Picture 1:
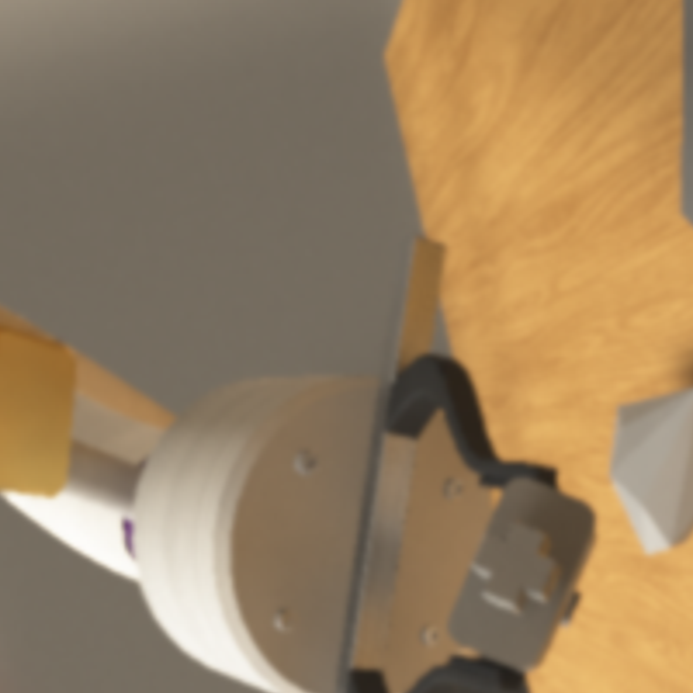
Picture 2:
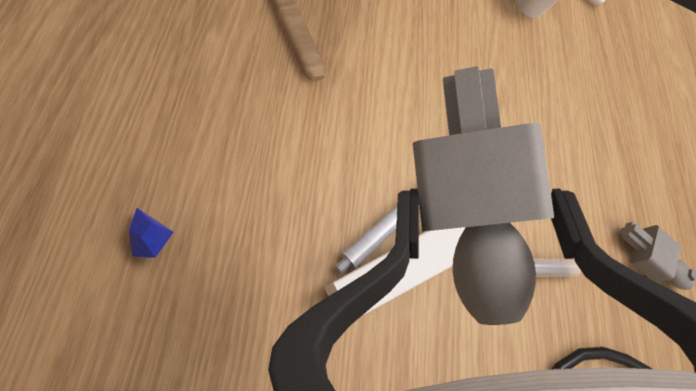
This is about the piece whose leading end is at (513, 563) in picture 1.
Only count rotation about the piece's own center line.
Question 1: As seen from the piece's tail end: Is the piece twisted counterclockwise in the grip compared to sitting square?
Yes

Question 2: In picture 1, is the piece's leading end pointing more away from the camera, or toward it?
Toward
